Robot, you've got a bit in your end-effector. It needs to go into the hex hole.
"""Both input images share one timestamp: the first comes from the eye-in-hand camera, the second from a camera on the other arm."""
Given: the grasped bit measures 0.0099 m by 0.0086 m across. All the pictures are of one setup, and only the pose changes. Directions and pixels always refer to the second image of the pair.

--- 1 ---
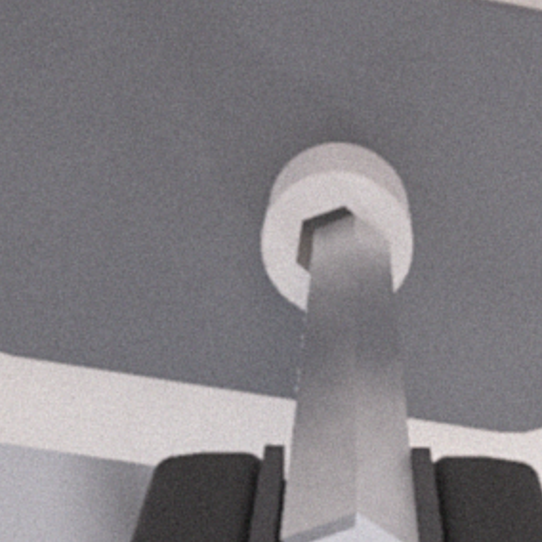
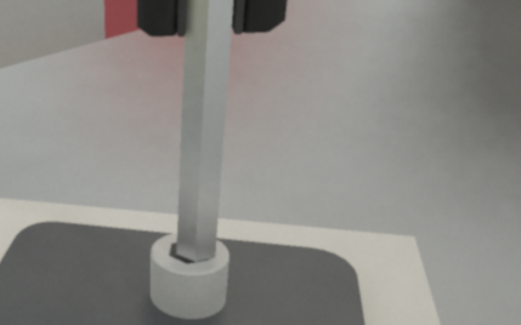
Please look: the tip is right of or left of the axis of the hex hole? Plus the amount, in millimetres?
1.5 mm right

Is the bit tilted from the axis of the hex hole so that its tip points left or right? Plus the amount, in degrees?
0°

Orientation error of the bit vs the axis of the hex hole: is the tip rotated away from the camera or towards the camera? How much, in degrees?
2° towards

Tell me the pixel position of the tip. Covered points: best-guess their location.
[196, 251]

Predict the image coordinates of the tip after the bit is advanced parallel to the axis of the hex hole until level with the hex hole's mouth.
[196, 253]

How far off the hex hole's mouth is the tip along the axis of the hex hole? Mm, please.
0.3 mm

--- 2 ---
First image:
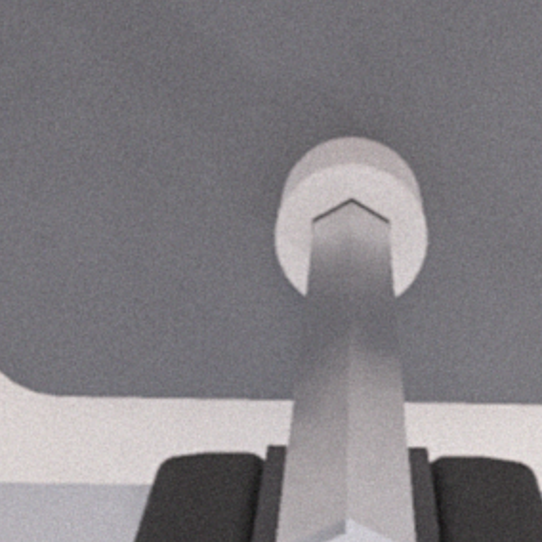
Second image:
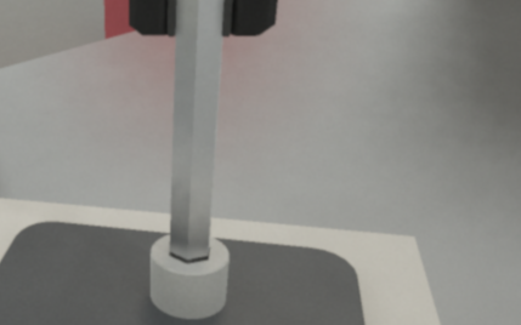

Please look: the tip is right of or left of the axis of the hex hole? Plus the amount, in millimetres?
0.0 mm

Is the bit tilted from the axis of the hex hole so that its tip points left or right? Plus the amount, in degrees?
0°

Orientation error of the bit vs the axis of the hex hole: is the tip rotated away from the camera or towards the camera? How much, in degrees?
0°

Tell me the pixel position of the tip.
[189, 249]

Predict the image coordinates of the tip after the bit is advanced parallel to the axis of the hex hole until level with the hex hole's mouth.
[189, 251]

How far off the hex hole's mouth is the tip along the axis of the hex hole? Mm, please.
0.6 mm

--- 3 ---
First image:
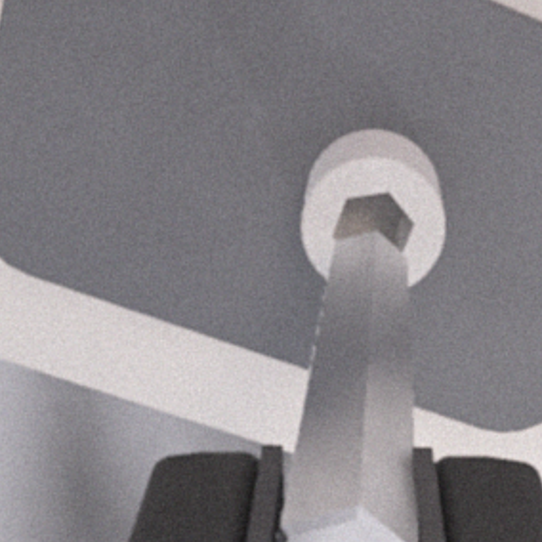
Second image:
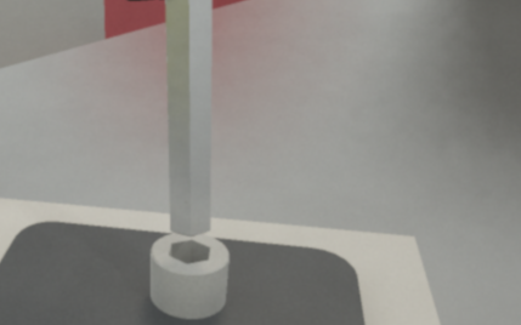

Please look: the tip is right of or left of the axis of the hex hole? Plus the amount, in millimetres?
0.2 mm left

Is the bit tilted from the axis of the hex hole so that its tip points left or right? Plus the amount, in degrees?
3° right

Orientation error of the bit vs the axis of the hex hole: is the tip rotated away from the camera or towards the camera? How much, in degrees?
5° towards

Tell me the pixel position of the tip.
[189, 227]

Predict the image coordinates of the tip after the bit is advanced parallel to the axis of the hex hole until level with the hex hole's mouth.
[188, 256]

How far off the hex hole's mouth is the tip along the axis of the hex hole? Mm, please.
7.8 mm

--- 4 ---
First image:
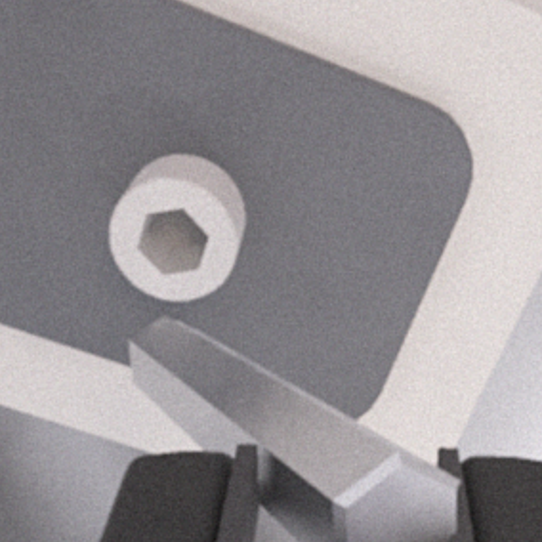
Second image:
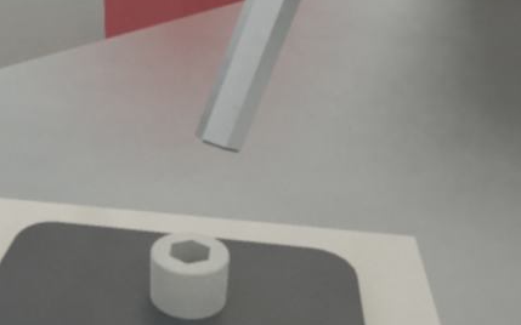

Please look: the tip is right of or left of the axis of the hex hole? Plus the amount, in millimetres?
4.4 mm right

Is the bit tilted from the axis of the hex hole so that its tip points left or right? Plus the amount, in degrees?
17° left

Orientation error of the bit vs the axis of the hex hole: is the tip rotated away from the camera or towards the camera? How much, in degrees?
21° towards

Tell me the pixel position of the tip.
[216, 145]

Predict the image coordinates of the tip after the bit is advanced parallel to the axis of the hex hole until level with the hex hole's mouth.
[208, 260]

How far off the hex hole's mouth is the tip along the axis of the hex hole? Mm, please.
28.8 mm
